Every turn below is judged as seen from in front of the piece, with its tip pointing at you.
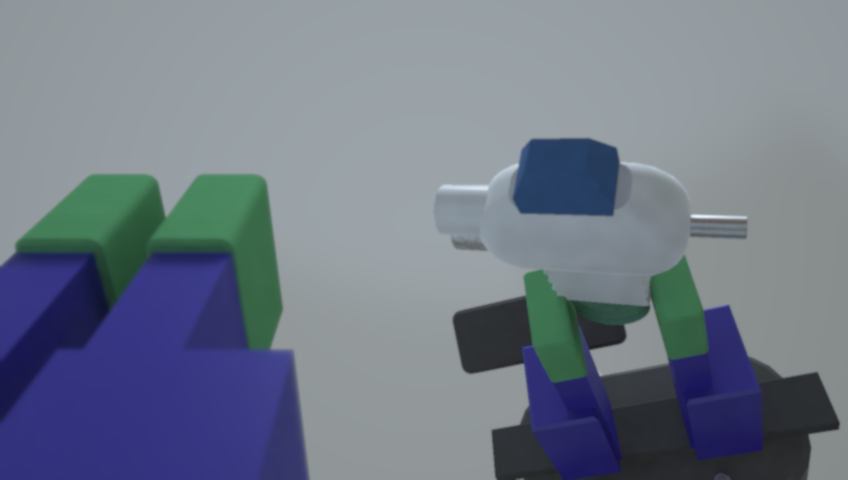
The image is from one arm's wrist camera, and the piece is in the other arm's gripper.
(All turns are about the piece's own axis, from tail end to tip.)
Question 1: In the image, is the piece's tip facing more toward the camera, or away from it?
toward
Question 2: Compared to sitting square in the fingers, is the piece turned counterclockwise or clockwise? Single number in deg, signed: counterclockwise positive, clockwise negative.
-19
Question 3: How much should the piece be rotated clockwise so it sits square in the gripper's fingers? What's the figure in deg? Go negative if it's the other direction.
-19
